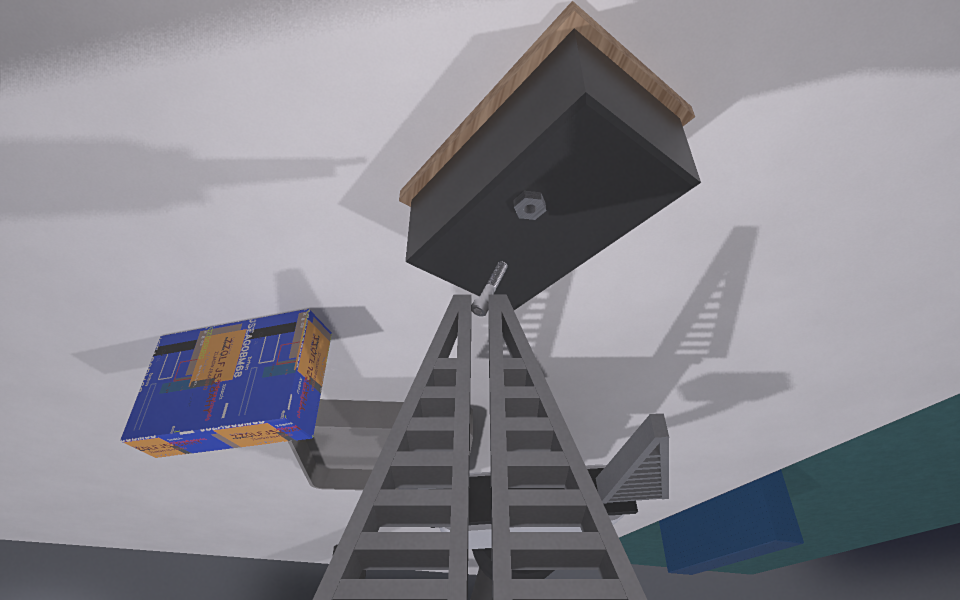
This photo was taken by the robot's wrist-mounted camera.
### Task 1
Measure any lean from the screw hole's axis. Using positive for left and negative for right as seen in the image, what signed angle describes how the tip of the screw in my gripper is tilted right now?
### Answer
-23.4°
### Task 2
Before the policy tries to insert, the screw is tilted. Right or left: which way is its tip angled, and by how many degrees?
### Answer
Right, 23.4 degrees
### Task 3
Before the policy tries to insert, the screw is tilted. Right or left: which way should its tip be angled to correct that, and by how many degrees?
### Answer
Left, 23.4 degrees
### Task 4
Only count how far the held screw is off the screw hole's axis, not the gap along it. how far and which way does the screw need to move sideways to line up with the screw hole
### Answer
8.6 mm right
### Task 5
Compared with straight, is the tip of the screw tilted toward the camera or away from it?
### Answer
The tip is tilted 3.0° away from the camera.
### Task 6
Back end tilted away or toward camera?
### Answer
toward
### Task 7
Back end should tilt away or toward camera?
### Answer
away
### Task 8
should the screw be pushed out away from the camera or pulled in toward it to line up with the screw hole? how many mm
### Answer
pulled in toward the camera, 3.9 mm
